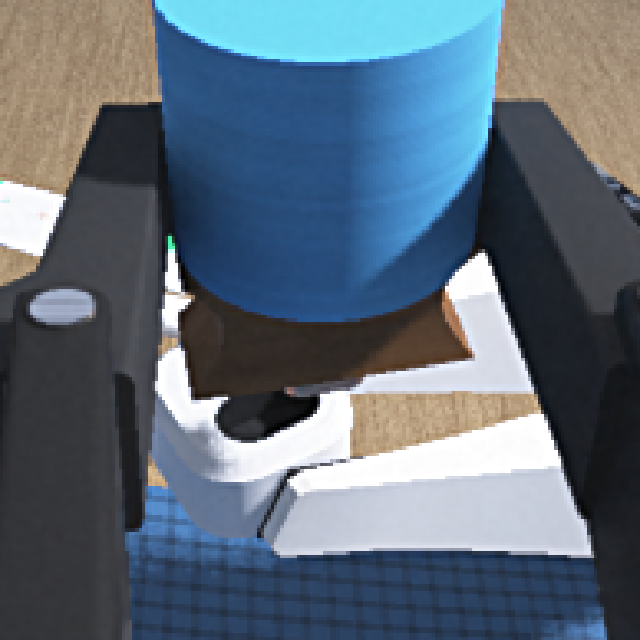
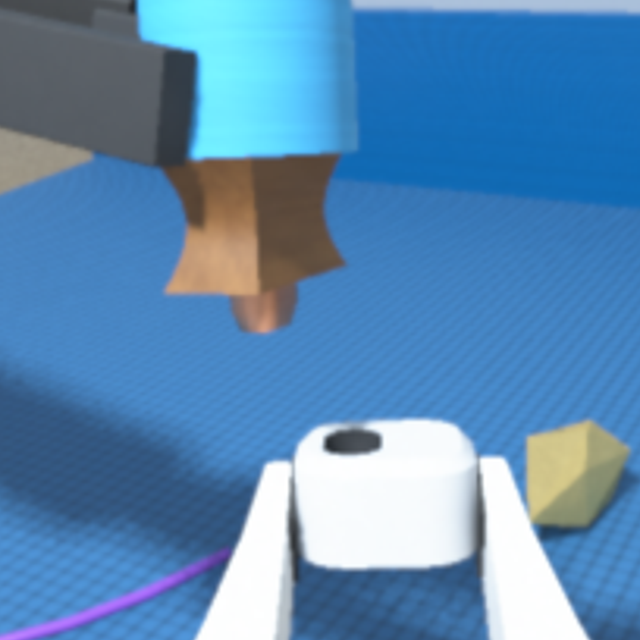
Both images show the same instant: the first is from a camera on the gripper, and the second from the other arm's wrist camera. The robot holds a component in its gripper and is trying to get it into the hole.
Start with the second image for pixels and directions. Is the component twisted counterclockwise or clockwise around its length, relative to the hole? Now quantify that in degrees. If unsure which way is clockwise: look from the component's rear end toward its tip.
19.4° clockwise
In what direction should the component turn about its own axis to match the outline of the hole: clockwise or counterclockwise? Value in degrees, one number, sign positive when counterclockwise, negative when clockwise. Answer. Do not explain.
19.4
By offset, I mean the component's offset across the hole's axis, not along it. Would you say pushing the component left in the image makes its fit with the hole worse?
Yes
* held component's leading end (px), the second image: (266, 326)
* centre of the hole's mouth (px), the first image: (268, 408)
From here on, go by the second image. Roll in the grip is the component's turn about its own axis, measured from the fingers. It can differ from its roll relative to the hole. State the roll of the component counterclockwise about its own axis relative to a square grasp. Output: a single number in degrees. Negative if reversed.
8.9
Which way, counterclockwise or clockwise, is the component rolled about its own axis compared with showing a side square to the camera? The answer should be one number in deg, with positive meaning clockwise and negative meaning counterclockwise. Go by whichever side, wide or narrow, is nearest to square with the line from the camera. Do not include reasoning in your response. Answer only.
25.7
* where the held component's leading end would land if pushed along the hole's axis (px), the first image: (319, 466)
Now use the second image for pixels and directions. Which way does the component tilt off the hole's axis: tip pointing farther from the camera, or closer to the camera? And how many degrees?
0.2° closer
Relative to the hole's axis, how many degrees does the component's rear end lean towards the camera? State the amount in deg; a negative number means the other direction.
-0.2
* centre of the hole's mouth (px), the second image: (352, 441)
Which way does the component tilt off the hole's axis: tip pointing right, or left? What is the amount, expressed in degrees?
0.7° right
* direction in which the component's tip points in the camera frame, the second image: [0.04, 0.97, 0.22]
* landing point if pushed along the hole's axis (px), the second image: (271, 445)
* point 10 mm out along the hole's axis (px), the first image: (267, 361)
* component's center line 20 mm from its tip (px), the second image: (258, 193)
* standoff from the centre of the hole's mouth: 18.7 mm
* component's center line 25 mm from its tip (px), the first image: (325, 226)
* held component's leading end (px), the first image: (322, 376)
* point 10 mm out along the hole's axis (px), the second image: (350, 379)
